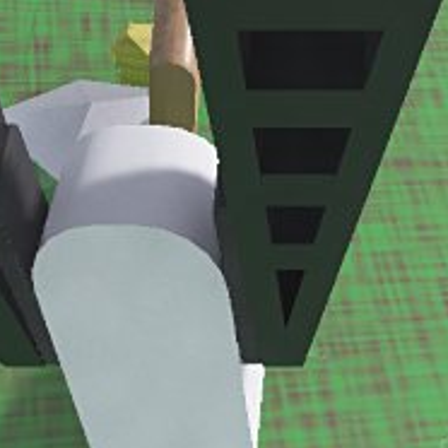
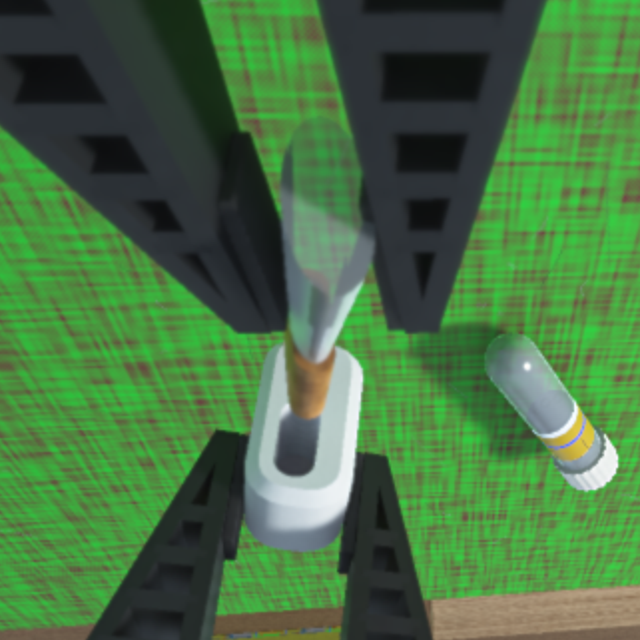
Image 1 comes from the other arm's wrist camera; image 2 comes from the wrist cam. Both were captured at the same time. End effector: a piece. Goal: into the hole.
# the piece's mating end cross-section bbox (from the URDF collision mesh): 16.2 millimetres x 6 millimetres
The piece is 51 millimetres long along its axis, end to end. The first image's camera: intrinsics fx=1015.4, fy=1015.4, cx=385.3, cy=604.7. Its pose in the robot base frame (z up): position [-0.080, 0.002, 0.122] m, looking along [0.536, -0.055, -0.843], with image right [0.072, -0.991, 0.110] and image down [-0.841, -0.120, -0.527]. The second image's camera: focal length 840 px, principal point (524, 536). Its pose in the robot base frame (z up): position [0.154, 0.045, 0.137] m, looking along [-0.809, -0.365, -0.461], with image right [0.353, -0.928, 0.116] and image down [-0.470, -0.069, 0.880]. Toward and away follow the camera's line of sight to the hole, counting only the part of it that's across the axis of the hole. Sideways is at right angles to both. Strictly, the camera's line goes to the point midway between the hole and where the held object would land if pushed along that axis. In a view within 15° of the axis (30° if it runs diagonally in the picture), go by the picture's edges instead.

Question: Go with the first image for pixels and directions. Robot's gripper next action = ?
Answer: Swing the piece's rear end 4.9° right and 18.0° away from the camera, pivoting on its tip. Turn it 12.0° clockwise, as seen from its rear end. Move the piece 0.7 mm right and 1.8 mm away from the camera. Then slide it straight in.
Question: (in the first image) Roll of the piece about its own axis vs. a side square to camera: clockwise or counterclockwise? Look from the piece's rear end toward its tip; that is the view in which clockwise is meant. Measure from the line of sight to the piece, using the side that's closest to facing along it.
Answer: clockwise
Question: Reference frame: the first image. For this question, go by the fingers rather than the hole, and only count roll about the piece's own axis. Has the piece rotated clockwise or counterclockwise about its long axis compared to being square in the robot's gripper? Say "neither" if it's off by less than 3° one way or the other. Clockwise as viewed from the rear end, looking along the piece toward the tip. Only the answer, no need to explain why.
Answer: counterclockwise
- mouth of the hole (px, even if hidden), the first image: (155, 224)
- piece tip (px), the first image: (172, 109)
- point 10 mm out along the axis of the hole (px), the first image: (165, 173)
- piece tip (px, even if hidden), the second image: (303, 374)
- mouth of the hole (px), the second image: (297, 438)
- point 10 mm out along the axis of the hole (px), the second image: (301, 405)
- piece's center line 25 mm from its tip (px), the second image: (313, 307)
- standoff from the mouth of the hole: 20.7 mm
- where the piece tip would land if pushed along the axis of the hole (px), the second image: (296, 446)
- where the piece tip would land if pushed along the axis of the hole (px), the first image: (151, 210)
